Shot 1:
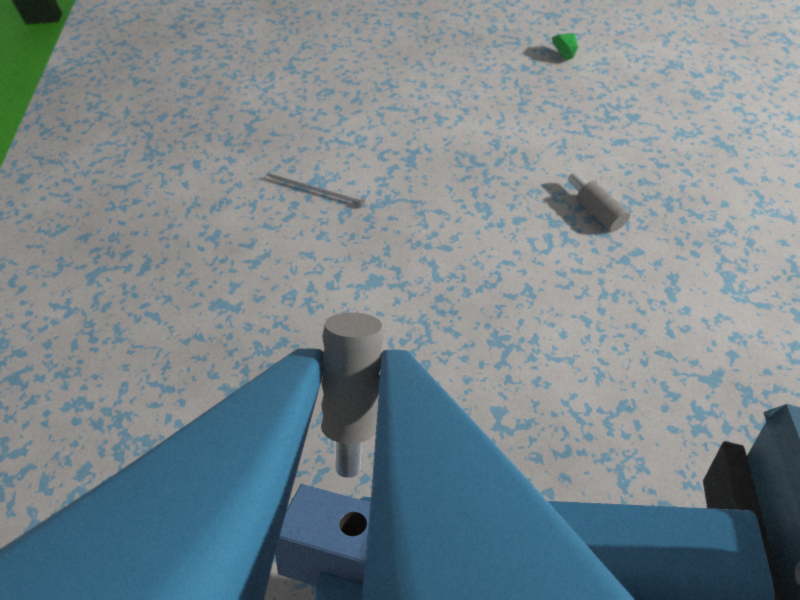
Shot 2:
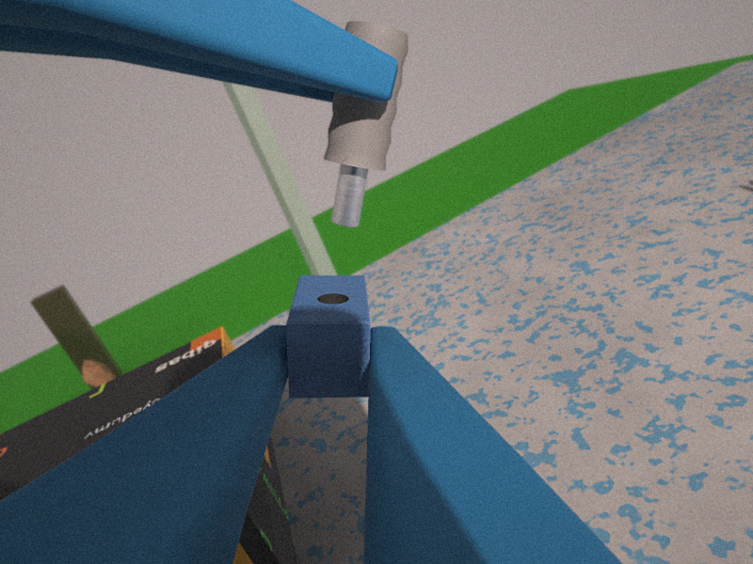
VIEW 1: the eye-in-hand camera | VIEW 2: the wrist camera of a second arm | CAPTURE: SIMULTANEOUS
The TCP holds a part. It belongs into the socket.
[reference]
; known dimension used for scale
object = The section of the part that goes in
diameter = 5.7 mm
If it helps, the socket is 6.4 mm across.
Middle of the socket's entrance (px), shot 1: (353, 523)
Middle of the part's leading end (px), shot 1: (348, 469)
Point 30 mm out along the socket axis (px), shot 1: (352, 434)
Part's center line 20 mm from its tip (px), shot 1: (350, 394)
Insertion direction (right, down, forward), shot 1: [-0.04, 0.84, 0.54]
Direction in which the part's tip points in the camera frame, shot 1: [-0.07, 0.92, 0.39]
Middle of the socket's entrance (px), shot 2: (333, 298)
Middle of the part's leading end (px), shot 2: (344, 223)
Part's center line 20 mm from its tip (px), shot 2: (361, 122)
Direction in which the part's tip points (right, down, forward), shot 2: [-0.18, 0.94, 0.28]
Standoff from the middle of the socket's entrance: 15.6 mm
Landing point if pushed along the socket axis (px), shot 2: (345, 295)
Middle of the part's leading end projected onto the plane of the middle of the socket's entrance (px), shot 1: (348, 512)
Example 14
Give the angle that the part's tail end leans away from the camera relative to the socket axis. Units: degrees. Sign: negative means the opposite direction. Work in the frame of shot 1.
9.4
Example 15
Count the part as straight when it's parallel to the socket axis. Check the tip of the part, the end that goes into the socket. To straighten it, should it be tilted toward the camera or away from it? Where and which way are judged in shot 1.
Away from it
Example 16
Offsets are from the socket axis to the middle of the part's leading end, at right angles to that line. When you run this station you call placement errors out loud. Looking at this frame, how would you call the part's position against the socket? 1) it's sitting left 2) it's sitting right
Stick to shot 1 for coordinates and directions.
1
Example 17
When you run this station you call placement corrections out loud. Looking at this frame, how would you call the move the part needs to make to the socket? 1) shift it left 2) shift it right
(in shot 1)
2
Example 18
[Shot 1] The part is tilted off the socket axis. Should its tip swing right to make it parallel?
Yes
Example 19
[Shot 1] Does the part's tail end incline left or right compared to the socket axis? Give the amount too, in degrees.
2.3° right
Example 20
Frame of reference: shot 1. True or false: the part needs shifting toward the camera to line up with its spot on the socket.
True
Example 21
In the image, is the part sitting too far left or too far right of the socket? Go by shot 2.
Right
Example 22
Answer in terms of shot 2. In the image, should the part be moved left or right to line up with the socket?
Left
